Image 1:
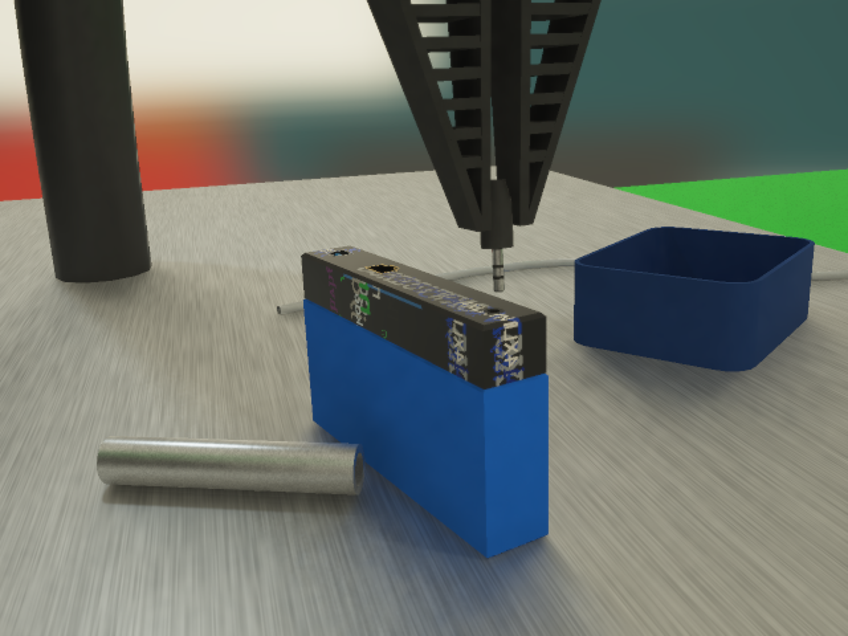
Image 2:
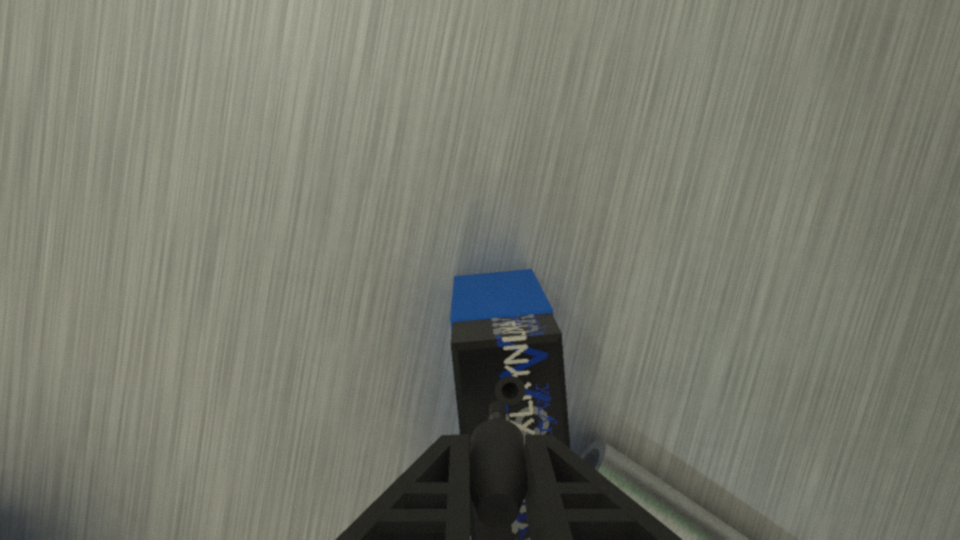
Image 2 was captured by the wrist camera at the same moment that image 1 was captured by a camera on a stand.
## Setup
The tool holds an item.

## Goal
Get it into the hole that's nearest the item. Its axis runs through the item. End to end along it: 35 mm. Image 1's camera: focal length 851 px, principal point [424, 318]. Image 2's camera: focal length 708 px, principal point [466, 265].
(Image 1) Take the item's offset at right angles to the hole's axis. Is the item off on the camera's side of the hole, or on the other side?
the other side
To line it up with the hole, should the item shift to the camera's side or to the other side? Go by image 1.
the camera's side
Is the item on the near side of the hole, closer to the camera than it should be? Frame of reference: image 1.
No
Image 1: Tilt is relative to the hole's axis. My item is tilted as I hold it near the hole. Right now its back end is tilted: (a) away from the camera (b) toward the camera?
a
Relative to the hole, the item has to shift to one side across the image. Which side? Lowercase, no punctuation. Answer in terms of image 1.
left
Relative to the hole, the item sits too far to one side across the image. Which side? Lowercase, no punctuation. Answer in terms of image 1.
right
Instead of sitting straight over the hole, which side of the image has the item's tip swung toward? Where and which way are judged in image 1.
Right
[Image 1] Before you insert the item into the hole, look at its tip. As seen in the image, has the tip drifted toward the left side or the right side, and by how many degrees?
The right side, 2 degrees
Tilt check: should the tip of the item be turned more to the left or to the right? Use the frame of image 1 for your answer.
left
